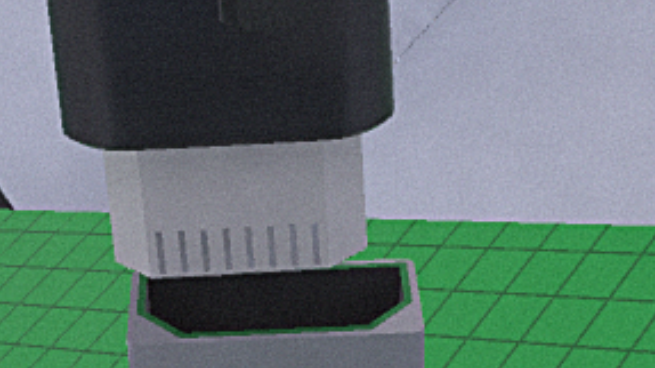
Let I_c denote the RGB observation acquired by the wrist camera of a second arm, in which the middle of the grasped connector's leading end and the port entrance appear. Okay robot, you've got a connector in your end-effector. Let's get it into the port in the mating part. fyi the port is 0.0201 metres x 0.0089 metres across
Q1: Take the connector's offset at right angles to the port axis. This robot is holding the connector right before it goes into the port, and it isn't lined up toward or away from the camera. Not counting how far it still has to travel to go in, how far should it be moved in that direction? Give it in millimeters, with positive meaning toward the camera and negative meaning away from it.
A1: +2 mm
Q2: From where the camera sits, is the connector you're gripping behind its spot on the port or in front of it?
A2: Behind
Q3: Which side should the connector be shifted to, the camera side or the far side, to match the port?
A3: The camera side, 2 mm.
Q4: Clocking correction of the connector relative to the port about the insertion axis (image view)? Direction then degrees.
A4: CCW 2 deg
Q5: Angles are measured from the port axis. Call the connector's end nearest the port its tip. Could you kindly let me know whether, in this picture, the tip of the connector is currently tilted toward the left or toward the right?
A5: The tip is tilted toward the right.
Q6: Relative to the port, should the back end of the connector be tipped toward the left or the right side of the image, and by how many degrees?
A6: Toward the right side, 2 degrees
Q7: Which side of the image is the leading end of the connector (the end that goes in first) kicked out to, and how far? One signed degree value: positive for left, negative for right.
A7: -2°
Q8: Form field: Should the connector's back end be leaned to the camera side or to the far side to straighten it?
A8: The back end should be leaned 5° to the camera side.
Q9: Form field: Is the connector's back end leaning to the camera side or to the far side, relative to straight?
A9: The back end leans 5° to the far side.
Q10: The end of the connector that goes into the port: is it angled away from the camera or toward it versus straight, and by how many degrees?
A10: Toward the camera, 5°
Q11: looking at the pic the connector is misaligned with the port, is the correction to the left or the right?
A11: to the right
